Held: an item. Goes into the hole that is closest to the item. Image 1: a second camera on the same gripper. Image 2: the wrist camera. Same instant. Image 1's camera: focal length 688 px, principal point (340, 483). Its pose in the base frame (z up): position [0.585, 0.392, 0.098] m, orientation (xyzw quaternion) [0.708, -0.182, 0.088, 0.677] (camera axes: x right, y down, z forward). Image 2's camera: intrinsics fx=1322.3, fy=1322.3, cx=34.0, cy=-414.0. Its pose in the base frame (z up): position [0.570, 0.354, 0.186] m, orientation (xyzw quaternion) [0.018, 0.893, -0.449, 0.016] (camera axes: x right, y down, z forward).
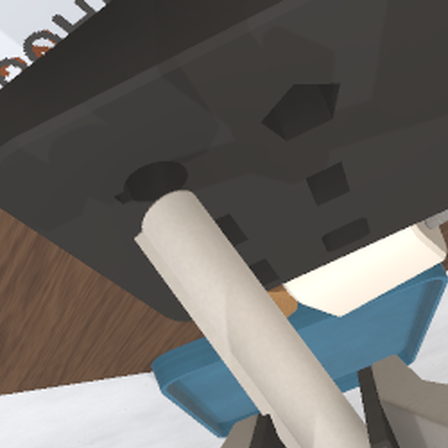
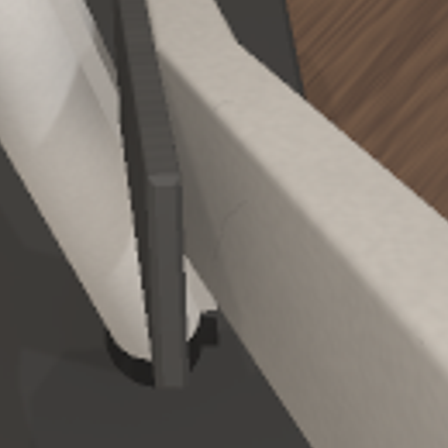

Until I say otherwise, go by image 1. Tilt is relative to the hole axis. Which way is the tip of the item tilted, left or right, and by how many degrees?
Left, 14.3 degrees

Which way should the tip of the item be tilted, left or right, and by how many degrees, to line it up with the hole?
Right, 14.3 degrees
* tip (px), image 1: (167, 212)
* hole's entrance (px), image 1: (156, 182)
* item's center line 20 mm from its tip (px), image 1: (239, 309)
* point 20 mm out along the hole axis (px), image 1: (200, 294)
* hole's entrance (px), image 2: (153, 334)
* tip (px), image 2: (154, 310)
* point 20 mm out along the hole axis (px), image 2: (155, 240)
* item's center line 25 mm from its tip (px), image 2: (91, 189)
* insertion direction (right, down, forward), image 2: [0.05, 0.80, 0.60]
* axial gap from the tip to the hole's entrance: 5.4 mm
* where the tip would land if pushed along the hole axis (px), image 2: (153, 333)
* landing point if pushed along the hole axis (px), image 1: (156, 182)

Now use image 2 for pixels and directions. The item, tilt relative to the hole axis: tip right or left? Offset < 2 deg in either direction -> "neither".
right
